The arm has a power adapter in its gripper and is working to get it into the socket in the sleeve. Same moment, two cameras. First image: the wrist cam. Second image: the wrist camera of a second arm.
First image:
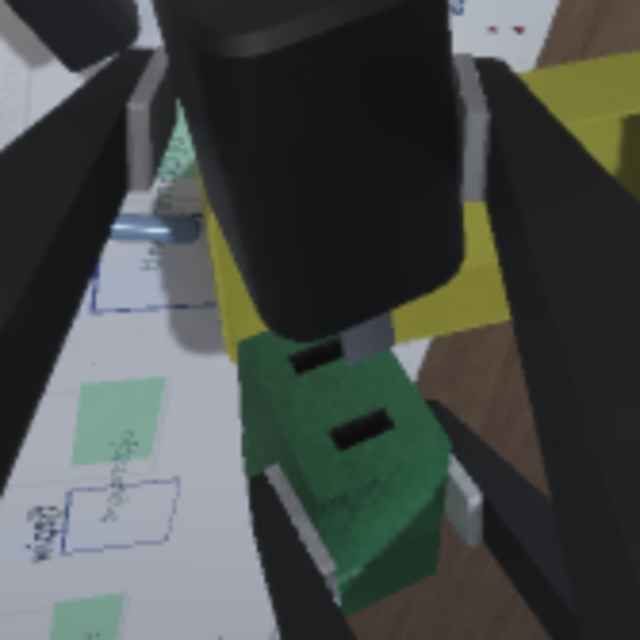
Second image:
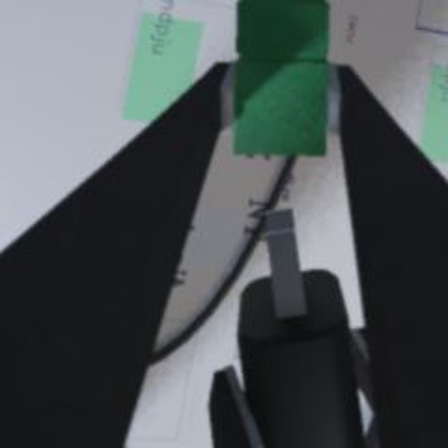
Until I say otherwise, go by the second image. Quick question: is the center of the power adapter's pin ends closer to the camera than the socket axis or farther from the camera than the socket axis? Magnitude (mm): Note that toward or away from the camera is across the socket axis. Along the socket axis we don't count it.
1.8 mm closer
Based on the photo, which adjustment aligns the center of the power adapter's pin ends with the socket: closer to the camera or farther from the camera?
farther
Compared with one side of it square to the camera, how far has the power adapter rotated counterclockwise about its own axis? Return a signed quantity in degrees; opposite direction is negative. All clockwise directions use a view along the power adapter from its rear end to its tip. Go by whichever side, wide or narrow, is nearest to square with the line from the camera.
2
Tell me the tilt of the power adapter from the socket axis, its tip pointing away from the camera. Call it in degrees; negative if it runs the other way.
2
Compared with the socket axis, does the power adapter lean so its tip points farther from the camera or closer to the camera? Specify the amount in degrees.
2 deg farther
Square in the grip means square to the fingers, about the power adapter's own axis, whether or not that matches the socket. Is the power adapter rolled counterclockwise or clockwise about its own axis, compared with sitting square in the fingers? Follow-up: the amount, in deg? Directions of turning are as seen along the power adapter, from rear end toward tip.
24 deg counterclockwise
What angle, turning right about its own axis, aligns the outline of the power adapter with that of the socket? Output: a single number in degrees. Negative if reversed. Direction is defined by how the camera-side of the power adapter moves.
-3
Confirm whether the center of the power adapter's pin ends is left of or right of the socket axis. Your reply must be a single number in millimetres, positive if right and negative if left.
-0.1
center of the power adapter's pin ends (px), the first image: [349, 311]
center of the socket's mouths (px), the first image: [340, 391]
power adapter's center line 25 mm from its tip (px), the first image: [325, 183]
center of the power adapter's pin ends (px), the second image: [279, 220]
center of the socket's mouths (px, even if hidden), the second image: [281, 137]
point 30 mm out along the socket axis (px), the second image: [279, 267]
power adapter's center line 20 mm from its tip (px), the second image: [291, 308]
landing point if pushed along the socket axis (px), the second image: [281, 139]
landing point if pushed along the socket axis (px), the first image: [346, 401]
